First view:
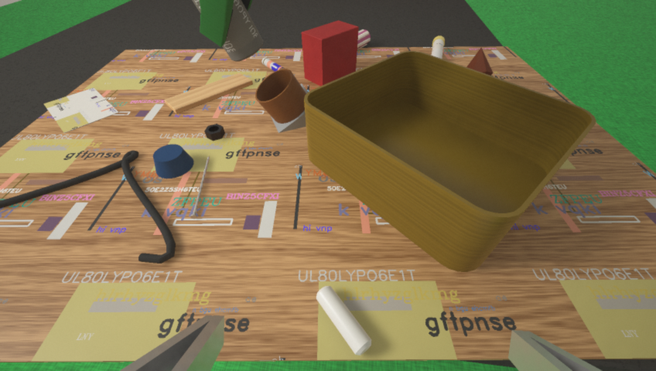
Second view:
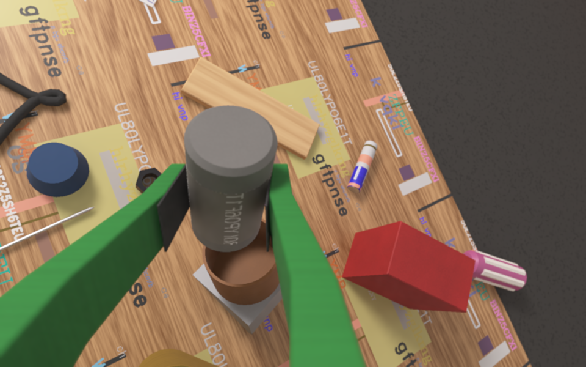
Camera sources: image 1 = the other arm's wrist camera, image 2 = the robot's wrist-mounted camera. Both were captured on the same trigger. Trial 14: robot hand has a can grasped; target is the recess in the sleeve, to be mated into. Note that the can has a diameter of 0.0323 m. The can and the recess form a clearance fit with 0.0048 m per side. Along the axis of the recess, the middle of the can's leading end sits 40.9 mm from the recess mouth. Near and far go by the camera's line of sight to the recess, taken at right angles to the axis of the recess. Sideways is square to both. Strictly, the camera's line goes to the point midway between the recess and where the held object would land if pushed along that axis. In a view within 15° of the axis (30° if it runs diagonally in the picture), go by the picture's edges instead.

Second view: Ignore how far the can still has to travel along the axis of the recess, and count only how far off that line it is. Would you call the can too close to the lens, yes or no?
Yes

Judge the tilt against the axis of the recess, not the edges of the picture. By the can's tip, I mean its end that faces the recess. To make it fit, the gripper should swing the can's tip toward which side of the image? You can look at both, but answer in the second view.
Right

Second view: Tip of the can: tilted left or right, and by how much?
Left by 9.3°

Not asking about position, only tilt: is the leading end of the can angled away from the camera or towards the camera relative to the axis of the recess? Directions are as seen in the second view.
away

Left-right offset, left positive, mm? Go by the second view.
4.1 mm
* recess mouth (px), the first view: [273, 85]
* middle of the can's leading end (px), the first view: [248, 52]
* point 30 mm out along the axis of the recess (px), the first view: [253, 60]
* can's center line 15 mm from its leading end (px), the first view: [238, 35]
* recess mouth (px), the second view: [241, 248]
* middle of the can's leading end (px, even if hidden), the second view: [226, 222]
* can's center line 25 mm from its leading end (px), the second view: [228, 194]
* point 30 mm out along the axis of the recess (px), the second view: [235, 223]
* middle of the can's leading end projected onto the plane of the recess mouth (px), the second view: [236, 257]
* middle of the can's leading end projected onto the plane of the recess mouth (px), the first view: [275, 86]

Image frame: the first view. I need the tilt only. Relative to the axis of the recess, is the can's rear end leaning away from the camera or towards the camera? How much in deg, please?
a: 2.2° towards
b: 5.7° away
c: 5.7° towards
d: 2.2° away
b

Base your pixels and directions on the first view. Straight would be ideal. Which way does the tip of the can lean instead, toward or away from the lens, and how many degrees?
Toward the lens, 5.7°
